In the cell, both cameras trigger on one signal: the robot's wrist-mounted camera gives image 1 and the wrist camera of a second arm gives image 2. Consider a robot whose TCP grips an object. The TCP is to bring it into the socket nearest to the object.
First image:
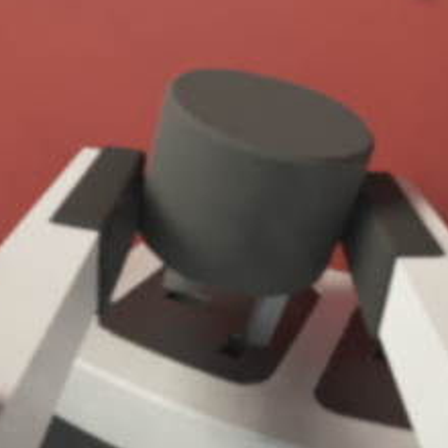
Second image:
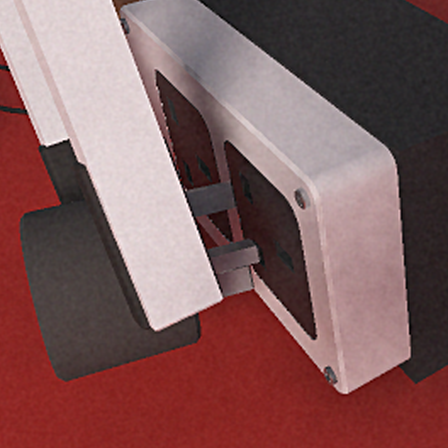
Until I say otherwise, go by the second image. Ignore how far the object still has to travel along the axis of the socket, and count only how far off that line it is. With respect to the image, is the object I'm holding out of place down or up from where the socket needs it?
up
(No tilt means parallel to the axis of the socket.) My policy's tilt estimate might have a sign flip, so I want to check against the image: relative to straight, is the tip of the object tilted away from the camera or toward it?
The tip is tilted toward the camera.
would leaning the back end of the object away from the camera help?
no
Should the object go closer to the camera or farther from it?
Farther
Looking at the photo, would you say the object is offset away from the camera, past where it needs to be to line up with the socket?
No
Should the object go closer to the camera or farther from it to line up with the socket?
Farther
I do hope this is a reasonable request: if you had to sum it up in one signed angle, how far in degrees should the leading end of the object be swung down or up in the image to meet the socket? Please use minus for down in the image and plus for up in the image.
+10°
